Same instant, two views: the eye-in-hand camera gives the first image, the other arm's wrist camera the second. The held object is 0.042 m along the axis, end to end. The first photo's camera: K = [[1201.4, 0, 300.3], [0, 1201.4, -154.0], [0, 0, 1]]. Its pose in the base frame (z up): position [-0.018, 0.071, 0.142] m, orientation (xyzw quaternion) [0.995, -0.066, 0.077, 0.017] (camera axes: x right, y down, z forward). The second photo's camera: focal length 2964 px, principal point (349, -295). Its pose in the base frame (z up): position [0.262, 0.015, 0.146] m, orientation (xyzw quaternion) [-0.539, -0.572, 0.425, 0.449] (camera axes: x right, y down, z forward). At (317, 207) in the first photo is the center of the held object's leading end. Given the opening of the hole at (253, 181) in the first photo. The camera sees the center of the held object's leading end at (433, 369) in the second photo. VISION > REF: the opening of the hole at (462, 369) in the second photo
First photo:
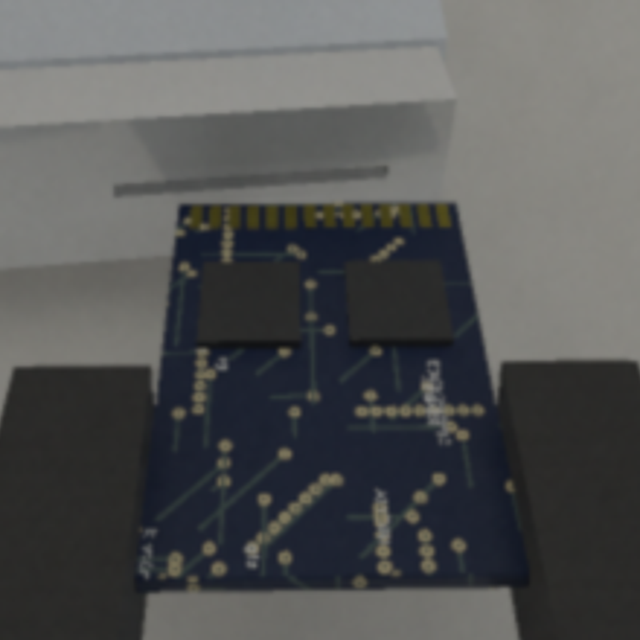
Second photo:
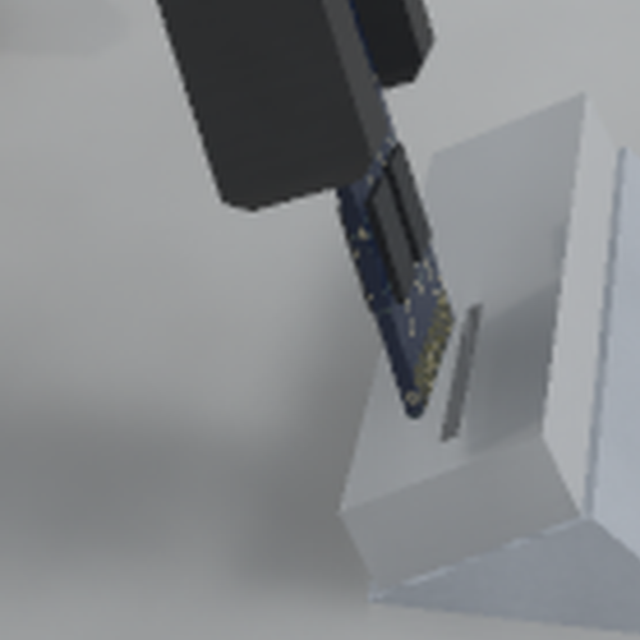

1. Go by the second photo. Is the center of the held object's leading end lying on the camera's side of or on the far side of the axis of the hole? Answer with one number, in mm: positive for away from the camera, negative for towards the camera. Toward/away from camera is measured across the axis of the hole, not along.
-6
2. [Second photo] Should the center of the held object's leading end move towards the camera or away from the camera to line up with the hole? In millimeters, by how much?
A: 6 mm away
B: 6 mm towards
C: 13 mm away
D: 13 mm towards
A
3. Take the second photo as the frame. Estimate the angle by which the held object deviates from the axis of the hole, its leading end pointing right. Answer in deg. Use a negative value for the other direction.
-9
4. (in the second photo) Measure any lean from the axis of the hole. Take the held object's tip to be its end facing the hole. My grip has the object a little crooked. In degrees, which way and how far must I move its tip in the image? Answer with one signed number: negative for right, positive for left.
-9°
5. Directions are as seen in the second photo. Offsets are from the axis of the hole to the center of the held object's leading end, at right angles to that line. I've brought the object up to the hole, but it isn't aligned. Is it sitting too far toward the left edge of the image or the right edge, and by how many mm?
The left edge, 3 mm
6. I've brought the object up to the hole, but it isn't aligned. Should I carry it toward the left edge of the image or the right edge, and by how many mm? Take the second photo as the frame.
The right edge, 3 mm
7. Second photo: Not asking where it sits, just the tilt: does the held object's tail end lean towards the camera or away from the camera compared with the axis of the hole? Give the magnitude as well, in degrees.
6 deg away
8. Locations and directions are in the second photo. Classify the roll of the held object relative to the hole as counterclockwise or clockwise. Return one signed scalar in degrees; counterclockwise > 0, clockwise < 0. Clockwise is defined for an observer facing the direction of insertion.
+3
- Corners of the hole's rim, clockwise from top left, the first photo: (113, 184), (388, 165), (387, 178), (113, 197)
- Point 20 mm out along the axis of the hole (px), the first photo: (276, 338)
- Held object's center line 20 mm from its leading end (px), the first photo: (323, 354)
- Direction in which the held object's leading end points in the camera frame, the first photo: [-0.01, -0.40, 0.92]
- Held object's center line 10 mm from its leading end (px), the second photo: (402, 272)
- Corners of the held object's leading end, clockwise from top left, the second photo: (441, 327), (455, 322), (424, 416), (408, 421)
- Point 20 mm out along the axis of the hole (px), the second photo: (375, 195)
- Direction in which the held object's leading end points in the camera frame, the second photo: [0.30, 0.95, 0.04]
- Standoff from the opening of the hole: 4 mm
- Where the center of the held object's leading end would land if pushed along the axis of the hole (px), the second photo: (449, 402)
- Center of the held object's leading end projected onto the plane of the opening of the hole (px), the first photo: (312, 182)
